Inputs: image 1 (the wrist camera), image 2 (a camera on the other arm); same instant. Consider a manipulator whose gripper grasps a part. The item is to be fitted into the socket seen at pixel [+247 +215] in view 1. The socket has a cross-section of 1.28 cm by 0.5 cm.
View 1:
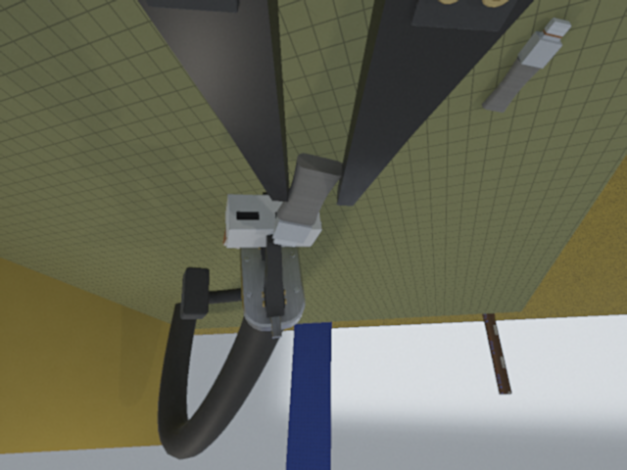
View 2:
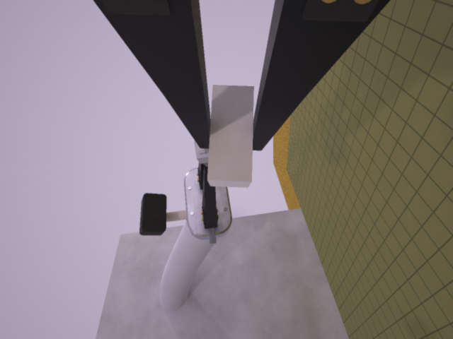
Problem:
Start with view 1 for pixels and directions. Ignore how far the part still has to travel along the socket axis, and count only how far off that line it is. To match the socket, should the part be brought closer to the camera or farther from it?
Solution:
Farther
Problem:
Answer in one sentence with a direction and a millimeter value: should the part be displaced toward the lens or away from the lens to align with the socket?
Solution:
It should be displaced 10.0 mm away from the lens.
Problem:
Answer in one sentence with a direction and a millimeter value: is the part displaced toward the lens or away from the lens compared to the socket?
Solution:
It is displaced 10.0 mm toward the lens.
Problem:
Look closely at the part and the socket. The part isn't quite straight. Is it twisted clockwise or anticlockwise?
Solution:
clockwise
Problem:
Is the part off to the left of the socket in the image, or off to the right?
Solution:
It's off to the right.
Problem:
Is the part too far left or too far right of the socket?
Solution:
right
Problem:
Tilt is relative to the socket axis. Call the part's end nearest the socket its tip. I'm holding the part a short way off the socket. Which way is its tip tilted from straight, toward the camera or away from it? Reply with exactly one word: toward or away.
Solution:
toward
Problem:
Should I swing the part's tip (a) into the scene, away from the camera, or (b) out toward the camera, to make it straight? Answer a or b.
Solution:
a
